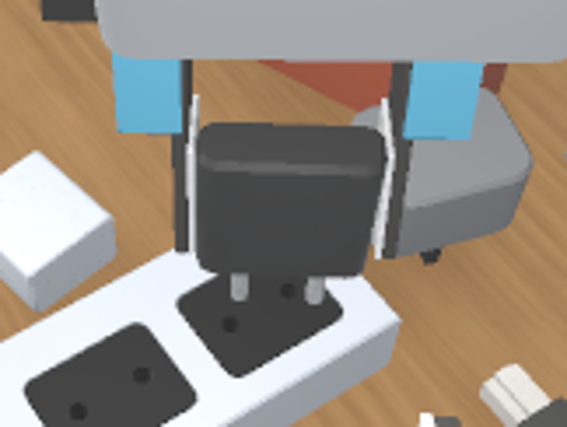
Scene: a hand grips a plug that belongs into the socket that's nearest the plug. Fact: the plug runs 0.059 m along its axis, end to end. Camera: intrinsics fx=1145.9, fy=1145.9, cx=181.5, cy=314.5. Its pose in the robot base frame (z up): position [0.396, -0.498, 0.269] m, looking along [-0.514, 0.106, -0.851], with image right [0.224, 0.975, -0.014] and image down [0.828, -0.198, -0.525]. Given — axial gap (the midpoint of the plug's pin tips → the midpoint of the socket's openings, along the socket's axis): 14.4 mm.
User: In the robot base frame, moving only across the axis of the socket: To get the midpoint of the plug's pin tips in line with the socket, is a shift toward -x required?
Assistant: Yes

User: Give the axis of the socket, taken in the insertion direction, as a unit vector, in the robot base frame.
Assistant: [0.00, 0.00, -1.00]

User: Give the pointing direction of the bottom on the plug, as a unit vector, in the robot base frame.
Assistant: [0.00, 0.00, -1.00]

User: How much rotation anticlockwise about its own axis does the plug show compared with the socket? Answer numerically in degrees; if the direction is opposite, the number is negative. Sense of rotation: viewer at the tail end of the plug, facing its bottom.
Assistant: -36

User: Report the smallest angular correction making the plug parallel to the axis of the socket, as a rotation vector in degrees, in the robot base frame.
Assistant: [0, 0, 0]

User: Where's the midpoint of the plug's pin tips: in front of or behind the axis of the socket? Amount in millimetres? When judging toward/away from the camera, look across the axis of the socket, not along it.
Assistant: 5 mm in front

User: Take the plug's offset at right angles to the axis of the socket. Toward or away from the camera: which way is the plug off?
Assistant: Toward the camera

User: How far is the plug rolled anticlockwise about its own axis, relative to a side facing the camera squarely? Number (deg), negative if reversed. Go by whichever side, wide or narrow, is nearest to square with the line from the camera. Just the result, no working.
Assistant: +4

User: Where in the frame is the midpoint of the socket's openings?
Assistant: (259, 307)

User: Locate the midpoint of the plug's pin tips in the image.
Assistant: (276, 296)

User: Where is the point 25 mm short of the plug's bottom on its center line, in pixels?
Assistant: (282, 239)

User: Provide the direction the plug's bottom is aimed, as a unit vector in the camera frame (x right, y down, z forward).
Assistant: [0.01, 0.52, 0.85]

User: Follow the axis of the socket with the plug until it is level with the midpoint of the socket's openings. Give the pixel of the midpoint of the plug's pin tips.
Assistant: (273, 326)
